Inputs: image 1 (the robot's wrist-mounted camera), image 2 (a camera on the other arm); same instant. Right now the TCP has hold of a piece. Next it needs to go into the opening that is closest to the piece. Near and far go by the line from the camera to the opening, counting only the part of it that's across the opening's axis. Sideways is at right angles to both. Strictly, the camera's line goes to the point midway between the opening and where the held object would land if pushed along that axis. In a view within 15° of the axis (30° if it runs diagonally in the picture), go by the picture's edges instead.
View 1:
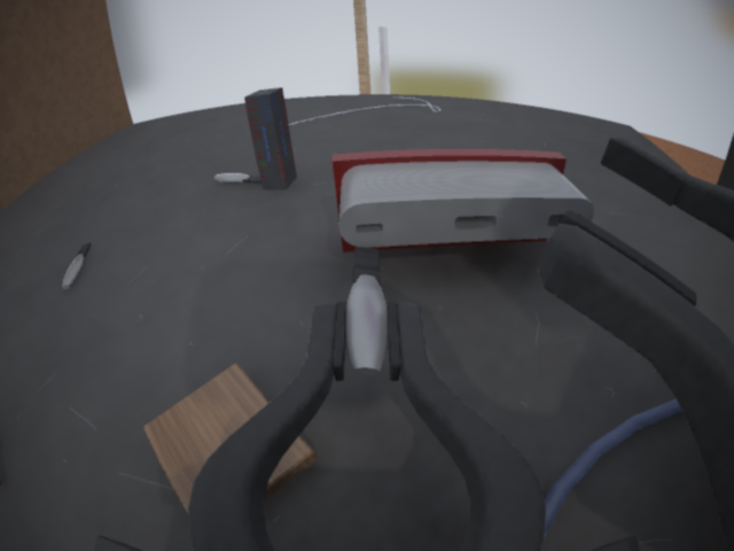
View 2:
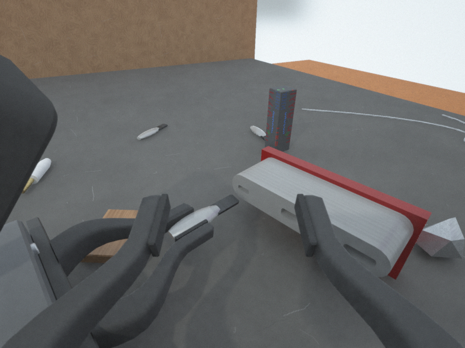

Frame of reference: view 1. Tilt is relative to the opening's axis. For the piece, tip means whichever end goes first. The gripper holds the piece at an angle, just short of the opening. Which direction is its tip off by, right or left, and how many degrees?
Right, 2 degrees
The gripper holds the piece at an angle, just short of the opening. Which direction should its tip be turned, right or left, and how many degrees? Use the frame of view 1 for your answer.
Left, 2 degrees
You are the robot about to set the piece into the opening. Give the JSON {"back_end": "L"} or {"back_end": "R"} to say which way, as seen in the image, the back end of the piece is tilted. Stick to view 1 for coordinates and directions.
{"back_end": "L"}
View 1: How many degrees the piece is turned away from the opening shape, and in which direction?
12° clockwise
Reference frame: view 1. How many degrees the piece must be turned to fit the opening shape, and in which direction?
12° counterclockwise
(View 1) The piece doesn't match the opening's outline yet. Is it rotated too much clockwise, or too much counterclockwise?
It's rotated too much clockwise.
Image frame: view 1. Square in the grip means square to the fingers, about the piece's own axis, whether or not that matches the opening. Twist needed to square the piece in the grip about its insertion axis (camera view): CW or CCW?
CCW
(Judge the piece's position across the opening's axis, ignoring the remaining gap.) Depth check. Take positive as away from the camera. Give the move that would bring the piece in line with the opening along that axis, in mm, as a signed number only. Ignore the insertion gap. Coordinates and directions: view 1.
-4.6
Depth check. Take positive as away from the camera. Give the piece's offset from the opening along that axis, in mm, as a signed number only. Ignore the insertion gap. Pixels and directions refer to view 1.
+4.6
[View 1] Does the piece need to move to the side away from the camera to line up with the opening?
No
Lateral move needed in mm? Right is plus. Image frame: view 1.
1.3 mm
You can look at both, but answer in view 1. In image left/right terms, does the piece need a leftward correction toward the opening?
No
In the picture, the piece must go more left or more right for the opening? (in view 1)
More right
